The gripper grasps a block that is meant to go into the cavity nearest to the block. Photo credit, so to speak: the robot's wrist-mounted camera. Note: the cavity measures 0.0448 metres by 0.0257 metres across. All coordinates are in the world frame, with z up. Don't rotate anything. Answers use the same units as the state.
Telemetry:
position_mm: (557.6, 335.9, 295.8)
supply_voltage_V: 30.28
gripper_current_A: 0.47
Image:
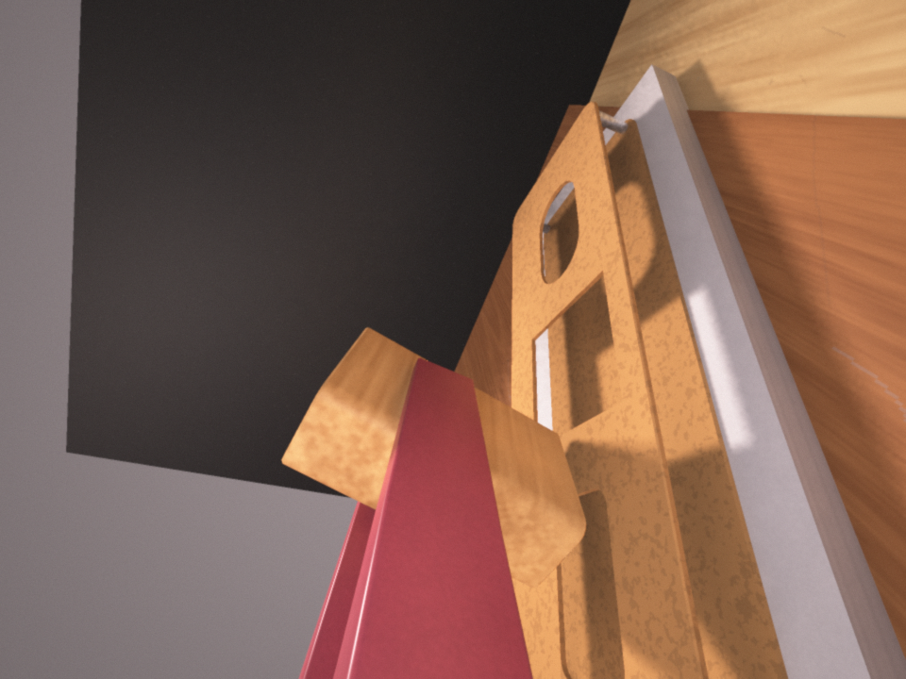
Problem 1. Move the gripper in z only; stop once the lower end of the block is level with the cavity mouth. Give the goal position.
(557.6, 335.9, 285.8)
